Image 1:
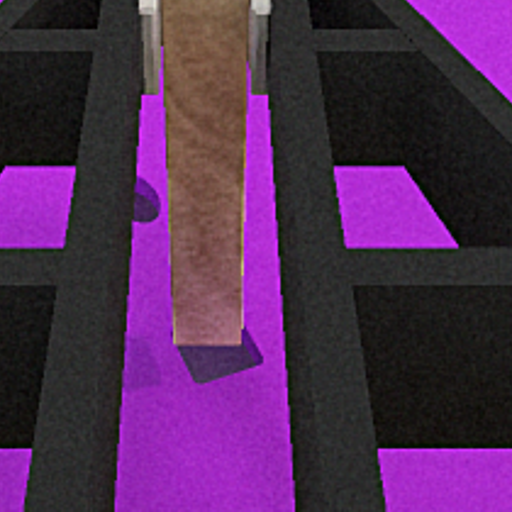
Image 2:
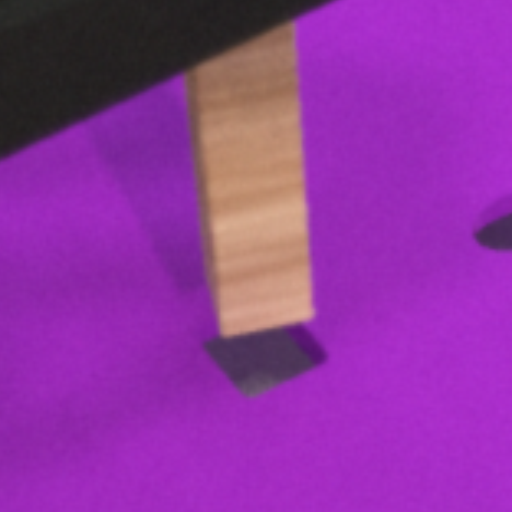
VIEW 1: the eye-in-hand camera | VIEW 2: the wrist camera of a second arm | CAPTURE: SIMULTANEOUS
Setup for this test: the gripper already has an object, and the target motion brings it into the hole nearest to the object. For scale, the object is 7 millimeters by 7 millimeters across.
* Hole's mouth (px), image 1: (216, 346)
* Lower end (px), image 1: (207, 315)
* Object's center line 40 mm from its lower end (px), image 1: (205, 29)
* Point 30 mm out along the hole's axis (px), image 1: (223, 118)
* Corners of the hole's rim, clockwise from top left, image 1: (168, 330), (235, 309), (266, 362), (196, 386)
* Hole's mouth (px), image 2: (260, 344)
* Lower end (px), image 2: (258, 293)
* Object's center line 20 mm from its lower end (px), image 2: (242, 115)
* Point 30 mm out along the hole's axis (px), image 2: (311, 74)
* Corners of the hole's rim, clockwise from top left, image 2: (188, 329), (273, 289), (332, 359), (246, 400)
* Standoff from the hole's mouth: 5 mm
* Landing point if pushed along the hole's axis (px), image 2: (250, 334)
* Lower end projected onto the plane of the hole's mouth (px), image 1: (206, 350)
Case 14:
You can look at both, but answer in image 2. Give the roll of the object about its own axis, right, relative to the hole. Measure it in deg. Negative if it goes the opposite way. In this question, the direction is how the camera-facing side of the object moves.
-23
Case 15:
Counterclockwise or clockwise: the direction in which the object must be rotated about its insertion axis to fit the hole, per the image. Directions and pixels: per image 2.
counterclockwise
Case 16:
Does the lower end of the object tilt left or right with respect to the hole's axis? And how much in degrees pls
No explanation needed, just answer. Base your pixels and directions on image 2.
Right, 9 deg
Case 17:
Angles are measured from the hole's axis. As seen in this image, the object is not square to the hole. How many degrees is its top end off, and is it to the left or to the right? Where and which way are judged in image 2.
9 degrees, to the left
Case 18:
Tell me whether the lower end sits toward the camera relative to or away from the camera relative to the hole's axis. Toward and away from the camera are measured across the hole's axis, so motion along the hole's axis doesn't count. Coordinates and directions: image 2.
Away
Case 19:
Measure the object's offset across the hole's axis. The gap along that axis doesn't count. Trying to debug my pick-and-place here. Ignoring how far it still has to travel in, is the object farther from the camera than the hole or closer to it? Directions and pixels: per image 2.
Farther
